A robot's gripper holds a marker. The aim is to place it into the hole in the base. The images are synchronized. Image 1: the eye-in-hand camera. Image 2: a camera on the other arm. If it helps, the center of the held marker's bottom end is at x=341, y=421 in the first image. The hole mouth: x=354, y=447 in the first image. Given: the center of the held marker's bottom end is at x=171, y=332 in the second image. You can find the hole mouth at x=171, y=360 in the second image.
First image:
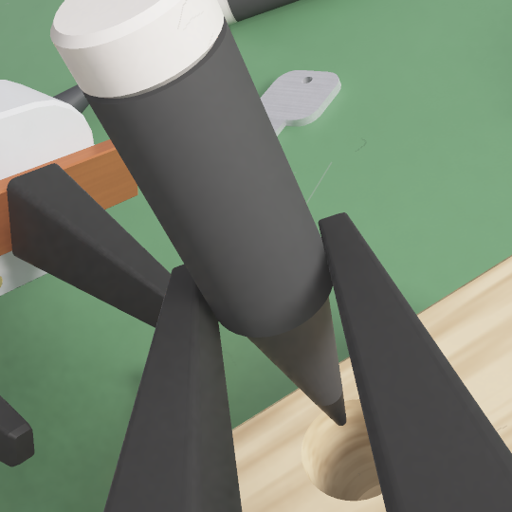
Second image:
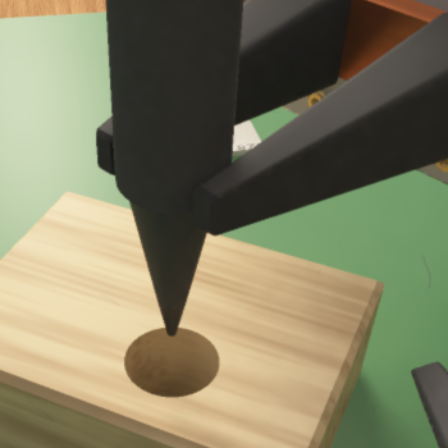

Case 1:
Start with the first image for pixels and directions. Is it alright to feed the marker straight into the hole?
Yes. It's lined up and straight, so slide it straight in.
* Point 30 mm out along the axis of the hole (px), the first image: x=301, y=343
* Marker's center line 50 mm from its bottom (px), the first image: x=236, y=216
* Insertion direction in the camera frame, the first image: [0.41, 0.73, 0.55]
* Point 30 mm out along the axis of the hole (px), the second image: x=172, y=244
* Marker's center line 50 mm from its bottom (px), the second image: x=173, y=96
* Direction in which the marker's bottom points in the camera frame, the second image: [-0.01, 0.69, 0.72]
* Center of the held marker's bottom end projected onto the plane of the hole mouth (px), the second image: x=171, y=361
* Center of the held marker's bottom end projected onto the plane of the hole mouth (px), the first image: x=354, y=446
